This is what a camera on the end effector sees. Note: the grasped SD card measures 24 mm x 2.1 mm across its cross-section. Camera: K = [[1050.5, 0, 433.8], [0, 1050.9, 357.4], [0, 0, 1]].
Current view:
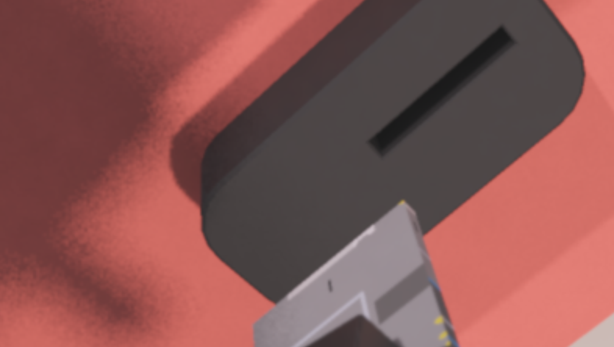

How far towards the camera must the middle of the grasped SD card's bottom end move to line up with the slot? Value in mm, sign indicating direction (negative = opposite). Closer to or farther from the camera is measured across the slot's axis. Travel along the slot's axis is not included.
1
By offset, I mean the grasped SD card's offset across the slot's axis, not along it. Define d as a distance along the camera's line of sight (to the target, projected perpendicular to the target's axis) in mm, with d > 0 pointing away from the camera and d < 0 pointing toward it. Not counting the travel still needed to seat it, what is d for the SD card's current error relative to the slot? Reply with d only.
1
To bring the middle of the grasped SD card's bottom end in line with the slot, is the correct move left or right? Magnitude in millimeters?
Right, 21 mm
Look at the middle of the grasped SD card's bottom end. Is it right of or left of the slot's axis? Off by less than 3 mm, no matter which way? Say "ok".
Left
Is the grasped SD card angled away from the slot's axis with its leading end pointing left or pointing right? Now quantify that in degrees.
0°
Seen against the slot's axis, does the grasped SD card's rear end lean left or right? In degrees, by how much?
0°
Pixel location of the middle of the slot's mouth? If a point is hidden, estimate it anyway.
(441,94)
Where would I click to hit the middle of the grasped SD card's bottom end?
(331,268)
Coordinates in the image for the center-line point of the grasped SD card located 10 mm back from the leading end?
(340,314)
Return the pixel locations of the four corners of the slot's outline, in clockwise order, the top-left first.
(368,142), (502,26), (516,44), (383,157)
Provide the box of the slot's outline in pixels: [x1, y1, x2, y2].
[368, 26, 516, 157]
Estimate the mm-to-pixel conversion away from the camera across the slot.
6.5
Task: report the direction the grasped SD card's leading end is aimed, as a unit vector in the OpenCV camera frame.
[-0.17, -0.58, 0.80]
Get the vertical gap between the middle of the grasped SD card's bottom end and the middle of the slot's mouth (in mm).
36 mm
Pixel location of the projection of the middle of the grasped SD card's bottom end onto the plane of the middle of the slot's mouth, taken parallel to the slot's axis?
(308,142)
